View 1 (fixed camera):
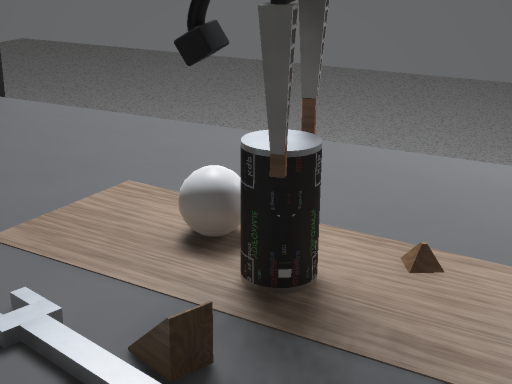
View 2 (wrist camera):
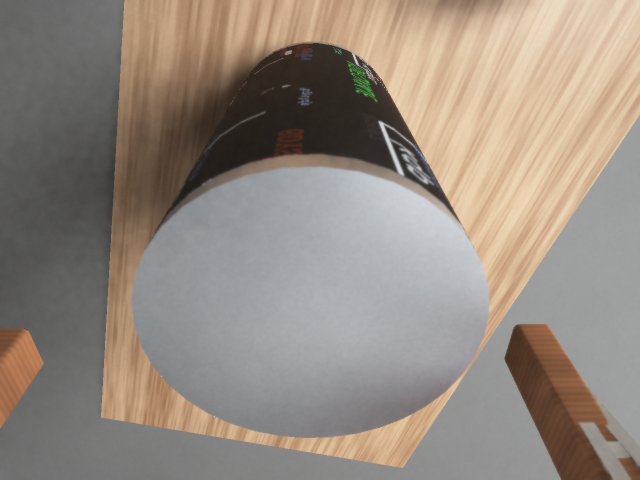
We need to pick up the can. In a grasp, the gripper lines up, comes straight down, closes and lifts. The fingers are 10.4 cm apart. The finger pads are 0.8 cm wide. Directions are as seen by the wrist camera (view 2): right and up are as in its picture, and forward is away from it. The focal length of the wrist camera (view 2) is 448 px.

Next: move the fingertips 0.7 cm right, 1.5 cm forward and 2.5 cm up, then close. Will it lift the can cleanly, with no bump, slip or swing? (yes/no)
yes

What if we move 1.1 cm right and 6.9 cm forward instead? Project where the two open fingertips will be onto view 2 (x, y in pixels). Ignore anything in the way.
(181, 302) and (459, 300)

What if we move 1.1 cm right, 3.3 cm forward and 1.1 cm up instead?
(146, 283) and (500, 280)
